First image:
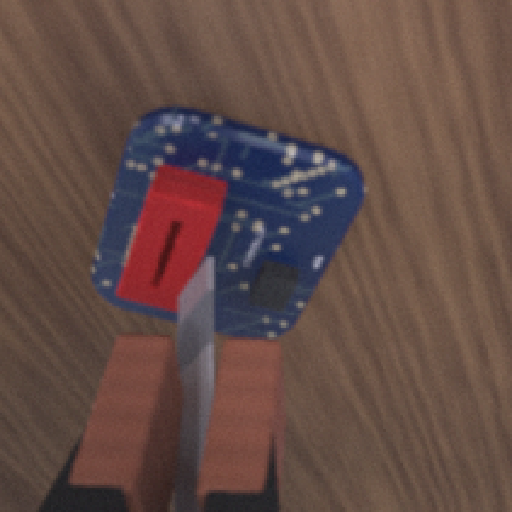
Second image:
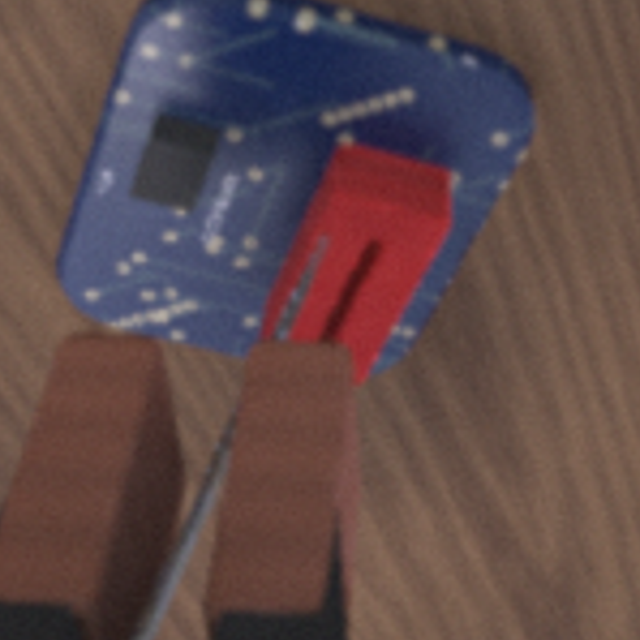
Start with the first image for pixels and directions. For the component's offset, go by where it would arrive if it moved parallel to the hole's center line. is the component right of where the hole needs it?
yes
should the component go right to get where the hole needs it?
no
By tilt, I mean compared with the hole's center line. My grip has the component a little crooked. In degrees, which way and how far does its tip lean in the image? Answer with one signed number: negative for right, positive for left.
15°
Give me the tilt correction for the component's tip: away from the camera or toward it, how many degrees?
Away from the camera, 14°
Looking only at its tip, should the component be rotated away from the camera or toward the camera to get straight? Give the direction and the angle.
Away from the camera, 14°
